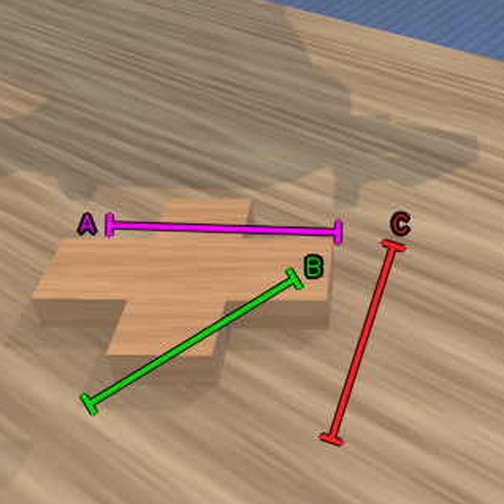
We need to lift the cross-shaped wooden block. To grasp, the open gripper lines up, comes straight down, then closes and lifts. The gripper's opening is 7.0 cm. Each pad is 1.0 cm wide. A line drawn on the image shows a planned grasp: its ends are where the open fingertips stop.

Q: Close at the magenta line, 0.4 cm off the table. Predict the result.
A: It's held firmly, and lifts cleanly.
